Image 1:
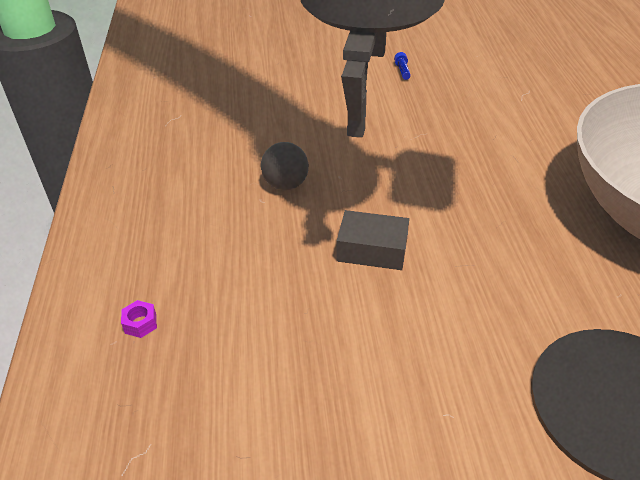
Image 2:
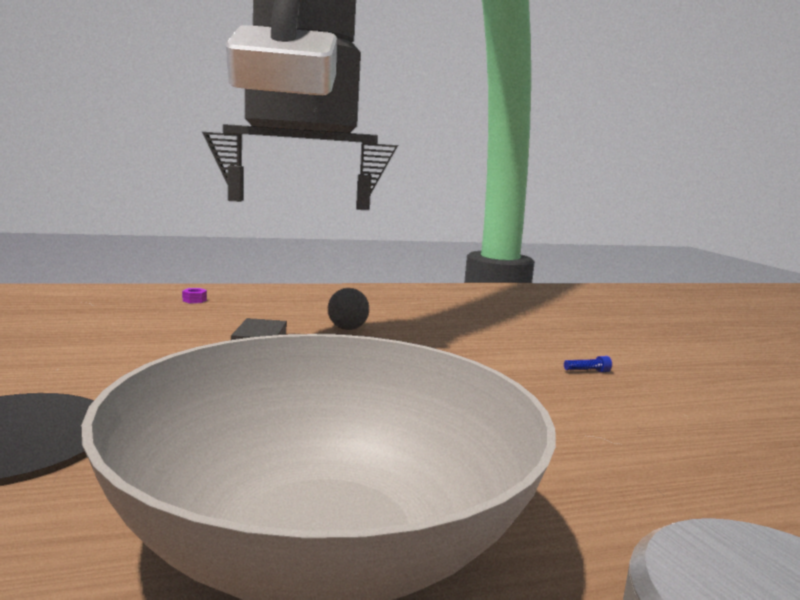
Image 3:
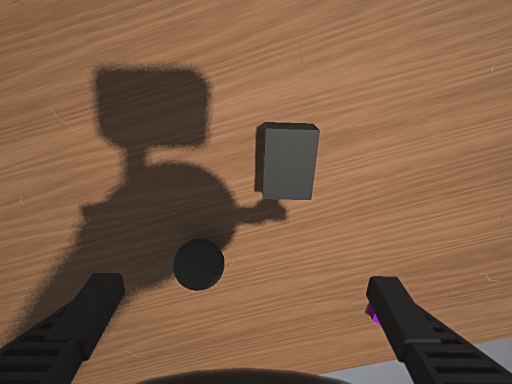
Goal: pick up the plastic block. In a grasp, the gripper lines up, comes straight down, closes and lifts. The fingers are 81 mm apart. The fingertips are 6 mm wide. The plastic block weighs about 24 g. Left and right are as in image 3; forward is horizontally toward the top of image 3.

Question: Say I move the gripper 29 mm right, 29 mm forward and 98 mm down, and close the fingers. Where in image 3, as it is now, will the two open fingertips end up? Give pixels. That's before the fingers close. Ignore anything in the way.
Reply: (229, 130) and (363, 133)

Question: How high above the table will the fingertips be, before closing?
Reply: 11 mm

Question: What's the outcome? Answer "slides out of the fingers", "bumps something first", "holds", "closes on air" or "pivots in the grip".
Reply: holds

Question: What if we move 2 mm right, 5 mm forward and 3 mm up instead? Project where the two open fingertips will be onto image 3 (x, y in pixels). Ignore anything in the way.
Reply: (125, 277) and (380, 280)

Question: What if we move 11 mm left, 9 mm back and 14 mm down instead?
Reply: (114, 277) and (323, 279)

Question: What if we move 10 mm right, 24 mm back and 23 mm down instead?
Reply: (179, 288) and (362, 290)

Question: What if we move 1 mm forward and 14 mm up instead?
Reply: (104, 314) and (385, 316)

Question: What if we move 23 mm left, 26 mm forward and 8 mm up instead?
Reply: (6, 227) and (309, 232)

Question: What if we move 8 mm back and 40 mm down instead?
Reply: (161, 236) and (334, 239)
